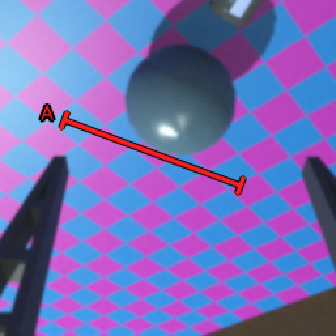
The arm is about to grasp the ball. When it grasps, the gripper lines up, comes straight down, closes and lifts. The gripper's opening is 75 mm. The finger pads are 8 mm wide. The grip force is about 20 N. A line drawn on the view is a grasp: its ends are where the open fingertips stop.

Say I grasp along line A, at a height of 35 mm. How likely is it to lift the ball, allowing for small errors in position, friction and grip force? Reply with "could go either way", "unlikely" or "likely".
unlikely
